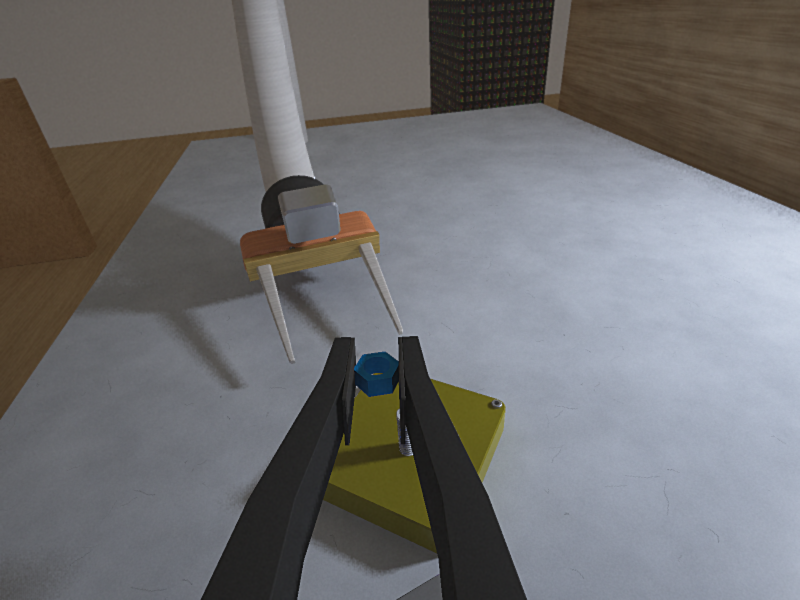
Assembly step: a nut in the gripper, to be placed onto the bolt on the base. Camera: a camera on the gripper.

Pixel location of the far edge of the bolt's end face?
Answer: (405,406)

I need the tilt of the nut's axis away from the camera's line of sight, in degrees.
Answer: 47°

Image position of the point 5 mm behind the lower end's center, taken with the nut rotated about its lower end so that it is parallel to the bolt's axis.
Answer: (376,372)

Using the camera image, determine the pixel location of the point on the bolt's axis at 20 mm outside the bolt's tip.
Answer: (403,383)

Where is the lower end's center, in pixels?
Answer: (377,381)

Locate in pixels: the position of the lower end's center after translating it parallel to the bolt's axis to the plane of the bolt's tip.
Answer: (386,450)

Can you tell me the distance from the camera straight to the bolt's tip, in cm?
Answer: 23.3 cm

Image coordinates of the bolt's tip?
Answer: (405,413)

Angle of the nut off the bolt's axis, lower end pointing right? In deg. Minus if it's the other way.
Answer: -2

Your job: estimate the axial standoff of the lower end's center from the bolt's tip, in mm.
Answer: 43 mm

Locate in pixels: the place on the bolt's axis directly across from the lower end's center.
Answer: (400,346)

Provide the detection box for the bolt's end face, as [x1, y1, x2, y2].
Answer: [396, 405, 415, 420]

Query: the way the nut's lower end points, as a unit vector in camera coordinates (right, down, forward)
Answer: [0.03, 0.84, 0.54]

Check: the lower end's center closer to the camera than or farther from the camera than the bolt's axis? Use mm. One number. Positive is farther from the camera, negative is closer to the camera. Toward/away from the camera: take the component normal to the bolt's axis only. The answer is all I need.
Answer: -21

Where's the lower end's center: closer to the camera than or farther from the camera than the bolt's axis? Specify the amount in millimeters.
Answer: closer, 21 mm
